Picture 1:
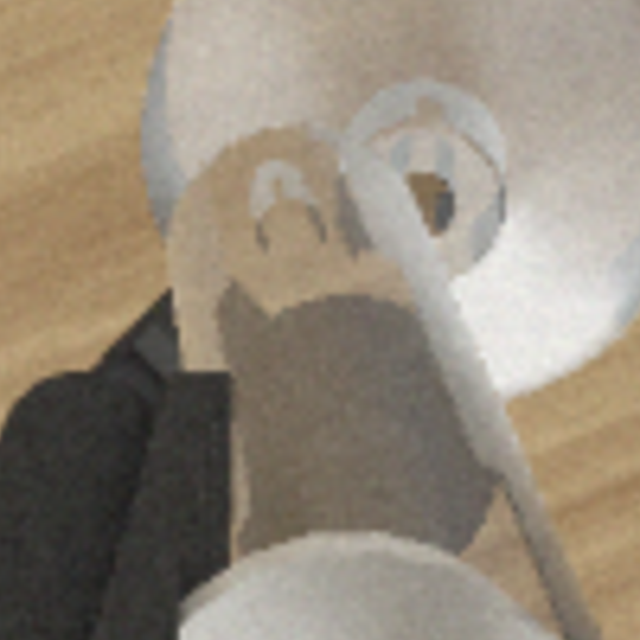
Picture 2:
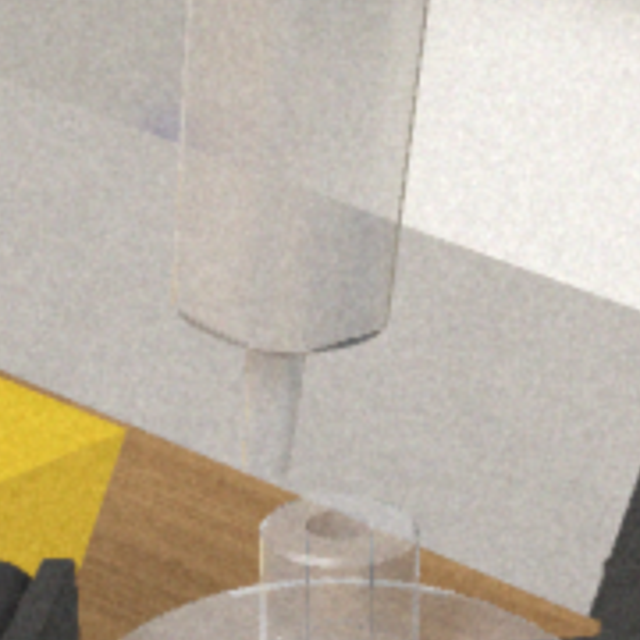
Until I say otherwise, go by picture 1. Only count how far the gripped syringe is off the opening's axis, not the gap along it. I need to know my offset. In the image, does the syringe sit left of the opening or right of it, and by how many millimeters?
Left of it, 9 mm
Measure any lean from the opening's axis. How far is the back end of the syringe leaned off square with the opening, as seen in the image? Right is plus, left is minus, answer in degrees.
8°
